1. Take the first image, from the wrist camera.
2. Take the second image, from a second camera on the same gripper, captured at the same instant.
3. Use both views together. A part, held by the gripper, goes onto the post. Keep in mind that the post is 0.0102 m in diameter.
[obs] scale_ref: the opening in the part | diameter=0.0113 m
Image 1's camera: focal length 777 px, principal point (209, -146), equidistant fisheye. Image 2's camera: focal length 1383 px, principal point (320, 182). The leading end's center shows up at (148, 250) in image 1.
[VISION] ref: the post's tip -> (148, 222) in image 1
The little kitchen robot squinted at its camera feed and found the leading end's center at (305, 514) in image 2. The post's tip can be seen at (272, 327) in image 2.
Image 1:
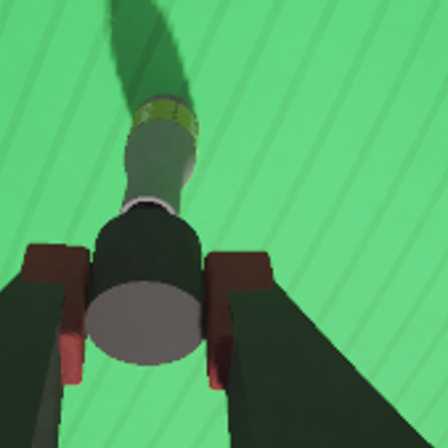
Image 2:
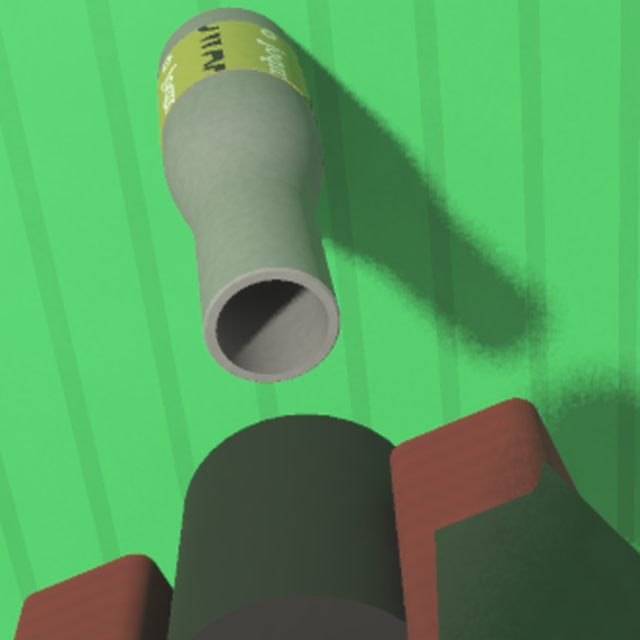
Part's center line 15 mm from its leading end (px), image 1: (146, 315)
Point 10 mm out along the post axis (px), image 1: (142, 251)
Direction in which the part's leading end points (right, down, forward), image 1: [-0.05, -0.14, 0.99]
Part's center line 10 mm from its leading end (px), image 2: (306, 621)
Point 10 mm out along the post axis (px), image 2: (286, 411)
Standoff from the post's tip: 16 mm
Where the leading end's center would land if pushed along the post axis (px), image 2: (280, 371)
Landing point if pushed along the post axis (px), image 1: (156, 203)
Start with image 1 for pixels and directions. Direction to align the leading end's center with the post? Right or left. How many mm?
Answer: Left, 1 mm
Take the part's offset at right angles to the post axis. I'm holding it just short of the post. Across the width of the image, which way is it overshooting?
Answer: To the right.
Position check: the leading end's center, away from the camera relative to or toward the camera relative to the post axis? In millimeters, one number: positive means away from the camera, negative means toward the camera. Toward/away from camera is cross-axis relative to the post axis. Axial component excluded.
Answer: -4
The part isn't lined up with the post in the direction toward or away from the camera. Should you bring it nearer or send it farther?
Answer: Farther
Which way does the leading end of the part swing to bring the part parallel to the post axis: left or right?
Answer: Right
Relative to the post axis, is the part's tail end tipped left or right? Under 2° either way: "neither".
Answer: Right
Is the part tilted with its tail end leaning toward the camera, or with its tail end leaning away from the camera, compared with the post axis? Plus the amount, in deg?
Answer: Away, 6.2°
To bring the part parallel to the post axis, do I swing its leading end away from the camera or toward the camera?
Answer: Away
